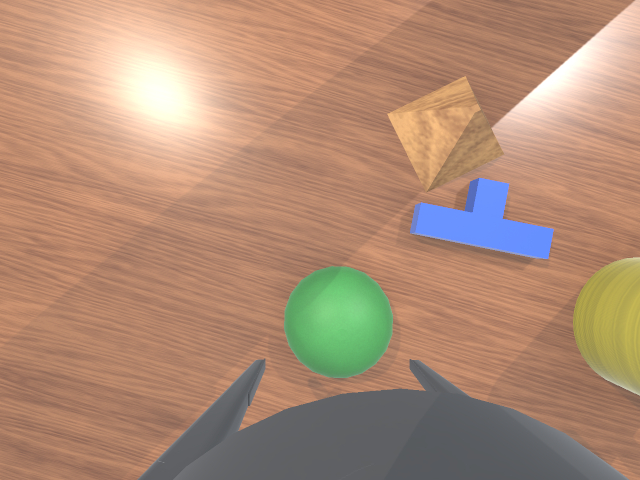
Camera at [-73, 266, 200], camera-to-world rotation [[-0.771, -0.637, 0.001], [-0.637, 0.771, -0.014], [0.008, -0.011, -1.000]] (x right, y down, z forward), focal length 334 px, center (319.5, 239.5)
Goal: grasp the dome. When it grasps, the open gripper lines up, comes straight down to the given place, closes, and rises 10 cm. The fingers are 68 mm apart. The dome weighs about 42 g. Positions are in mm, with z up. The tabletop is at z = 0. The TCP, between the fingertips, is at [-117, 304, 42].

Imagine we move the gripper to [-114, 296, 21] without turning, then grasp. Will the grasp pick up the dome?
No

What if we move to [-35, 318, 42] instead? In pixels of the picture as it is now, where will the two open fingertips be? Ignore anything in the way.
[112, 276] and [256, 277]

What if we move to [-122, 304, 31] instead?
[276, 362] and [410, 362]

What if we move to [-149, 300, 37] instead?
[322, 396] and [461, 396]

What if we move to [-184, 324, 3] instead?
[342, 440] and [457, 440]

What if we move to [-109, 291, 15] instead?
[276, 319] and [399, 319]

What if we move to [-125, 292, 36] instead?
[294, 350] and [433, 351]
